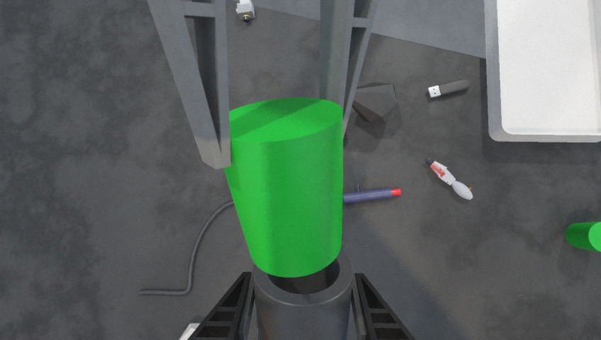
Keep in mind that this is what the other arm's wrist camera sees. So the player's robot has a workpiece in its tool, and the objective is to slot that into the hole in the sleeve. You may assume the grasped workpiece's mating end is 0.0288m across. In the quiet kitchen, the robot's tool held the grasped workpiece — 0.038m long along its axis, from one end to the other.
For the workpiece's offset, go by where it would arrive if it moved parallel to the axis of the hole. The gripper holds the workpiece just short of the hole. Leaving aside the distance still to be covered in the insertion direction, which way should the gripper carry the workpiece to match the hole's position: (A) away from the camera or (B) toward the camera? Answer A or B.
A
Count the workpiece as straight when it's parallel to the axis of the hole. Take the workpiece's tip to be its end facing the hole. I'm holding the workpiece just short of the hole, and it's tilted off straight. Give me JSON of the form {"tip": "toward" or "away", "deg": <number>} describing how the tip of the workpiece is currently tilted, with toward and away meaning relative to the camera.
{"tip": "away", "deg": 3}
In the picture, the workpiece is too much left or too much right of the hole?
Too much left
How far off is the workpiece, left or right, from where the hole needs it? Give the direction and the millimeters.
2.6 mm left
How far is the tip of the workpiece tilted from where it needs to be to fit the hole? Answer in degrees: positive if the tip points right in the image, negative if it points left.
+6°
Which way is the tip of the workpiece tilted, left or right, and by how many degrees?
Right, 6 degrees
